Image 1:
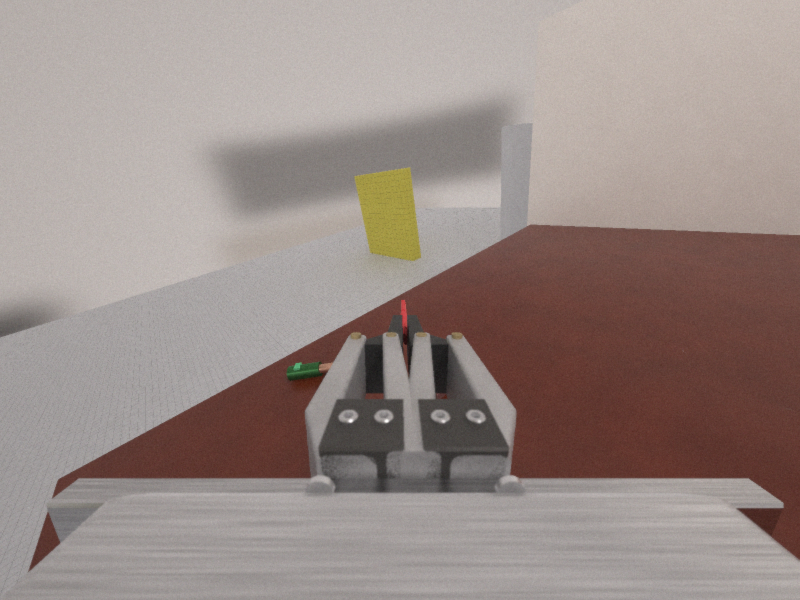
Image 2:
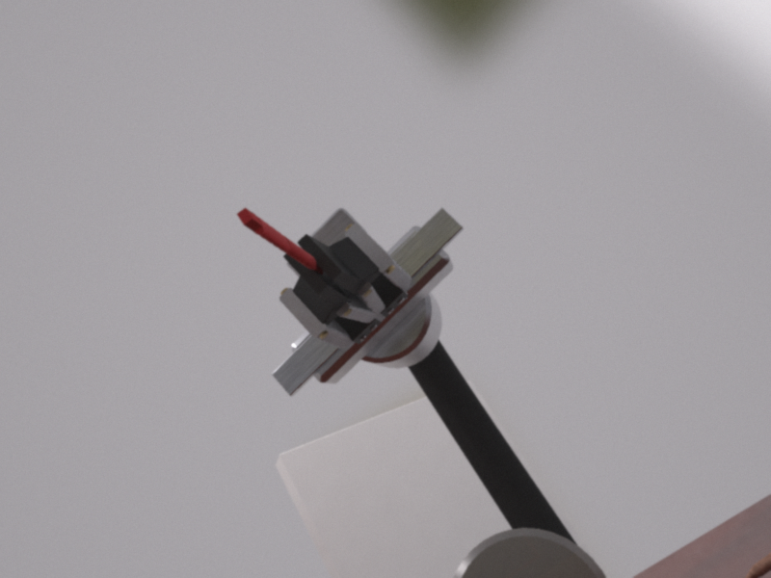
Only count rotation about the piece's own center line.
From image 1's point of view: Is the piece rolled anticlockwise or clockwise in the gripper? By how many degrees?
anticlockwise, 9°
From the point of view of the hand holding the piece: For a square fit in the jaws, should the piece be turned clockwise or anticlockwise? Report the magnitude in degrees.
clockwise, 9°
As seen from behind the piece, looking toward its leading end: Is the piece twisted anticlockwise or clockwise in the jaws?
anticlockwise
